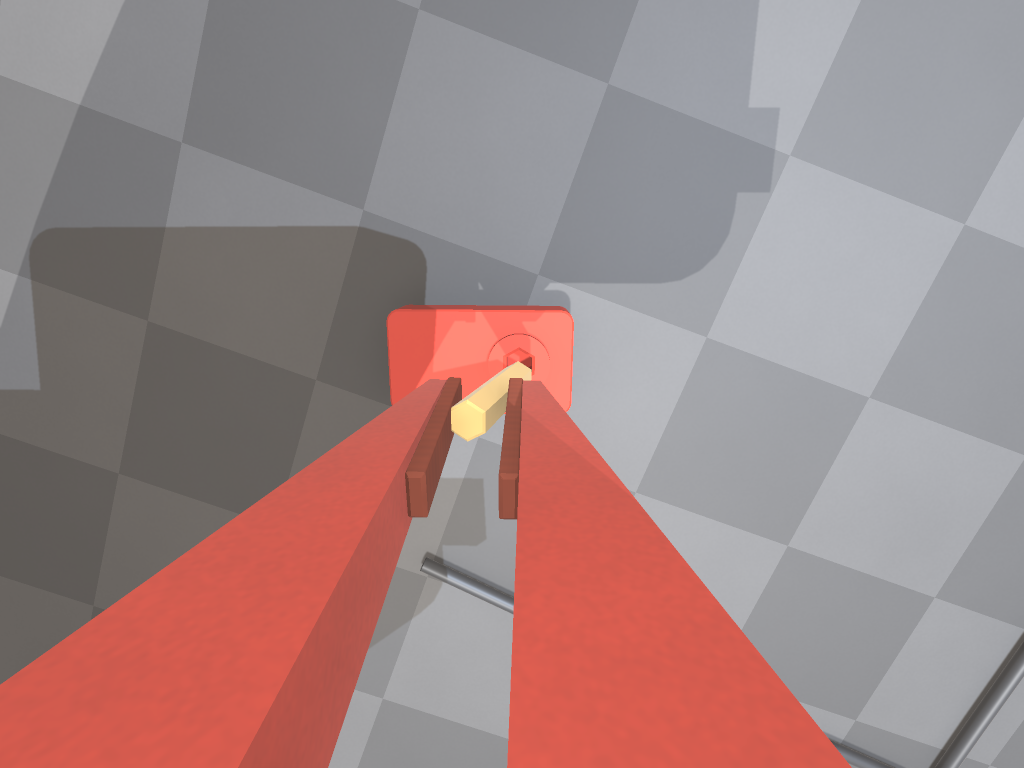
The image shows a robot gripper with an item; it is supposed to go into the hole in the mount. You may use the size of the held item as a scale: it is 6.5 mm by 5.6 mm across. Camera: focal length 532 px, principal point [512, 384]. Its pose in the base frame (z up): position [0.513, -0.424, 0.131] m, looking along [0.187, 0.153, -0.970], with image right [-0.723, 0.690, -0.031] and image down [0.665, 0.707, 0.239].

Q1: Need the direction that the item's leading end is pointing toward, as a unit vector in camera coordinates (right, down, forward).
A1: [0.23, -0.21, 0.95]
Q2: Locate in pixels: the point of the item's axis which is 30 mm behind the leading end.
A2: [475, 414]
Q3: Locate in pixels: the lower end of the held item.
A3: [518, 376]
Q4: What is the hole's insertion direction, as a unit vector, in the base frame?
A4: [0.00, 0.00, -1.00]
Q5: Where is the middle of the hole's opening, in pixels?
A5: [518, 365]
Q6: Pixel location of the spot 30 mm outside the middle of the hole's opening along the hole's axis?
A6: [515, 400]
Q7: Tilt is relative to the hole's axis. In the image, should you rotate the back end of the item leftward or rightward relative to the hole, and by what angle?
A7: Rightward, 11.8°
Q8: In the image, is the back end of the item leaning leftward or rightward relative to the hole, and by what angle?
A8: Leftward, 11.8°
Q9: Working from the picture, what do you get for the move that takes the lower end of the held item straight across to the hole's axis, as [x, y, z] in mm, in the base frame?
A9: [0.0, -0.1, 0.0]
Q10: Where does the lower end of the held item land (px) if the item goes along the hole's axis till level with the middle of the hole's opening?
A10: [519, 365]
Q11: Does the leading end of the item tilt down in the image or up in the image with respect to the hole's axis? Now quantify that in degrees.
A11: down, 1.3 degrees
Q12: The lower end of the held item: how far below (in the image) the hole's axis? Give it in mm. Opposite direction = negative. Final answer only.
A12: 0.0
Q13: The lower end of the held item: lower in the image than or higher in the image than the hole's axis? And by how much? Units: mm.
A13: 0.0 mm
